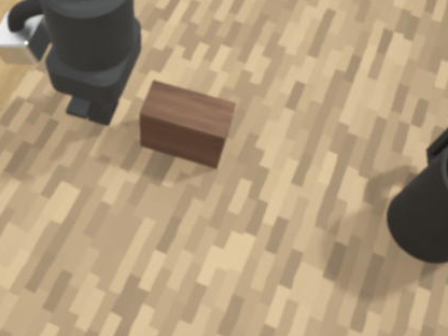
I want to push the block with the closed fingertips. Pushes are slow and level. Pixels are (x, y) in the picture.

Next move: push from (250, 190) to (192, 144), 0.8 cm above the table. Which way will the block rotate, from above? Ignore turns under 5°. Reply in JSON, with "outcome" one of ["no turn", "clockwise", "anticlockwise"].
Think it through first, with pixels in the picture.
In the picture, it goes mostly left.
The center of mass is at (185, 125). Projected to the push's height, it's at (184, 137).
The push's line passes through the center of mass.
Pushing left, through the center of mass, slides it with almost no turn.
Answer: {"outcome": "no turn"}
